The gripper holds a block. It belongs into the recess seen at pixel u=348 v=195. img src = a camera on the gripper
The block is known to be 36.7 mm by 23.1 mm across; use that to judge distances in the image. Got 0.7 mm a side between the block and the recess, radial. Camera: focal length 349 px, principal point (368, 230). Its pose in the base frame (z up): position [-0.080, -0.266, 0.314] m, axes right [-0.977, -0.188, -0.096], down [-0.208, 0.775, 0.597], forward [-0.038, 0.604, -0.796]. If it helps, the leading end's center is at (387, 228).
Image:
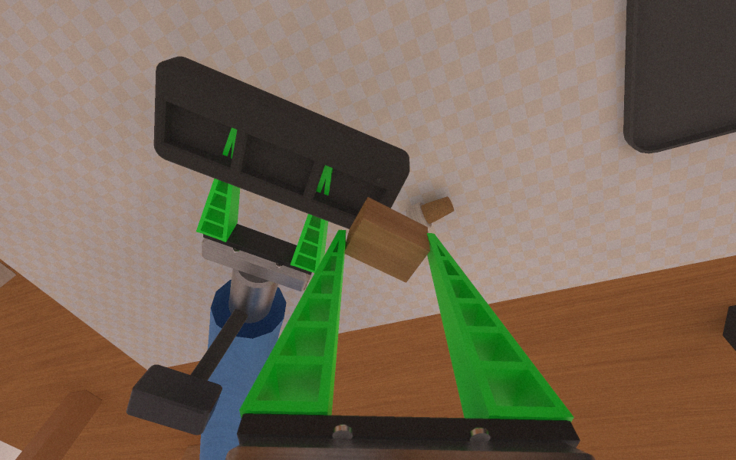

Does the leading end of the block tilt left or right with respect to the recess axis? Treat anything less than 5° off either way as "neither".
neither
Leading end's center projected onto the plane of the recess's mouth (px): (389, 210)
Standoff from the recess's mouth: 18 mm

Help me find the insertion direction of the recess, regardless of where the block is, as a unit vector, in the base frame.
[0.00, 0.03, -1.00]

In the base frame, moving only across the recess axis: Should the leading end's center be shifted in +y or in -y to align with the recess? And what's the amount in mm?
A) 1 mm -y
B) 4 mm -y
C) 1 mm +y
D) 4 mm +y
B
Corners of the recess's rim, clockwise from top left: (324, 165), (386, 190), (370, 222), (312, 200)

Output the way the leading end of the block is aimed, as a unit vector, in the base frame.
[-0.02, 0.11, -0.99]

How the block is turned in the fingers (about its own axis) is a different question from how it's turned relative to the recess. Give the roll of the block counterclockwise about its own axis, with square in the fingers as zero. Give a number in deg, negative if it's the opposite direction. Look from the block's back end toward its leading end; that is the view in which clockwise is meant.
-24
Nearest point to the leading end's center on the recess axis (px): (344, 212)
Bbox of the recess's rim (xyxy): [312, 165, 386, 222]

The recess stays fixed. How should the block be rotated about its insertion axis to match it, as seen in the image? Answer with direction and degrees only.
counterclockwise 5 degrees

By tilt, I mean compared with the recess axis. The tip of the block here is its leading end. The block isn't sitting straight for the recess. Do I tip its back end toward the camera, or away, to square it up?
Away

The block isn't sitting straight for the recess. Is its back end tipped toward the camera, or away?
Toward
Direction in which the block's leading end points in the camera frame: [0.09, -0.50, 0.86]
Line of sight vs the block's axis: 30°
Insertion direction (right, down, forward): [0.09, -0.58, 0.81]

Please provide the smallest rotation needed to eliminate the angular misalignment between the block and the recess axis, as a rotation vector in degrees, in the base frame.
[-5, -1, 0]

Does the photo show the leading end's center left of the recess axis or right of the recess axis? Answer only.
Right

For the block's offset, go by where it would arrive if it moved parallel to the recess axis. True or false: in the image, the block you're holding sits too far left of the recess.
False

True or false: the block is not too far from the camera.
False

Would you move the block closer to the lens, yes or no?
Yes
